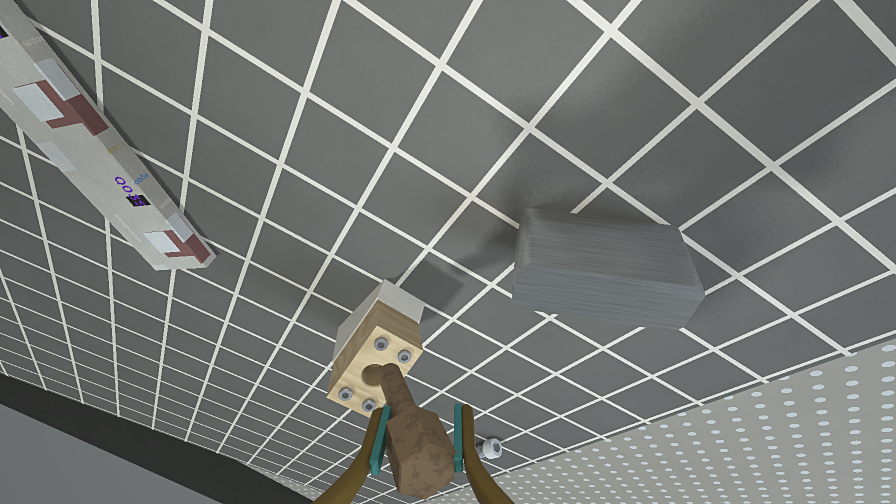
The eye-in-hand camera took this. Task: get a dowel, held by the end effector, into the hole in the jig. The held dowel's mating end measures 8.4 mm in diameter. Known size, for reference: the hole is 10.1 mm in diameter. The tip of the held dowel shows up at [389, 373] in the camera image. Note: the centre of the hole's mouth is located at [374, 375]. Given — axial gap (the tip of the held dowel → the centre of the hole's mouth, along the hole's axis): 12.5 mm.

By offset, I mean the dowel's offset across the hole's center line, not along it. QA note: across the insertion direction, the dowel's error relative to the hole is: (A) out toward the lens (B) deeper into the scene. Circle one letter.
A
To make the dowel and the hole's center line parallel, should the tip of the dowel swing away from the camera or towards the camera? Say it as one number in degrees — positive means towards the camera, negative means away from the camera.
1
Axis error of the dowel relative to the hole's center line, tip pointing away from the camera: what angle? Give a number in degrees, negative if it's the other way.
1
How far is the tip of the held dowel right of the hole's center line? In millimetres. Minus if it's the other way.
6
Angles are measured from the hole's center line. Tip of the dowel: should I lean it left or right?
Right.
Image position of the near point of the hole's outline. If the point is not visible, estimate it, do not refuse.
[374, 364]
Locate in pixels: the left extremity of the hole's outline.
[361, 376]
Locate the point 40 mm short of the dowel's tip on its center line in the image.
[419, 450]
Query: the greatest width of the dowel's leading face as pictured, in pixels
23 px
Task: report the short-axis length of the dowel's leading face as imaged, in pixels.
19 px
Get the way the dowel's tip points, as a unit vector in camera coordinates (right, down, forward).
[-0.34, -0.26, 0.90]
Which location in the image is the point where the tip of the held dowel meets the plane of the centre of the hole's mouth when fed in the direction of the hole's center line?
[388, 355]
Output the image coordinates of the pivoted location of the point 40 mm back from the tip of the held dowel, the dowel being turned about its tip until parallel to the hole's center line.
[391, 456]
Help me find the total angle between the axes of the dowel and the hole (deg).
11°
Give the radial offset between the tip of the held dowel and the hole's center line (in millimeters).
11 mm
